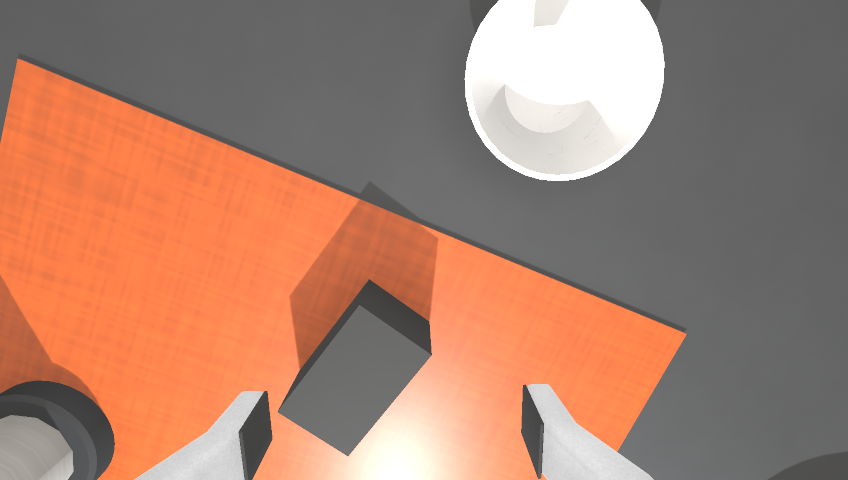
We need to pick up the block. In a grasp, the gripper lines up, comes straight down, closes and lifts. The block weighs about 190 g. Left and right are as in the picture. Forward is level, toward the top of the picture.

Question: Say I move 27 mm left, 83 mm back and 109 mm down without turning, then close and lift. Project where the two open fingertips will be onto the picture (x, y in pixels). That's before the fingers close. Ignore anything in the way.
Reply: (296, 423) and (436, 420)

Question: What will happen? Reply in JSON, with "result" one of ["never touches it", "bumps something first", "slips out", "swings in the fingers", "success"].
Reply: {"result": "slips out"}
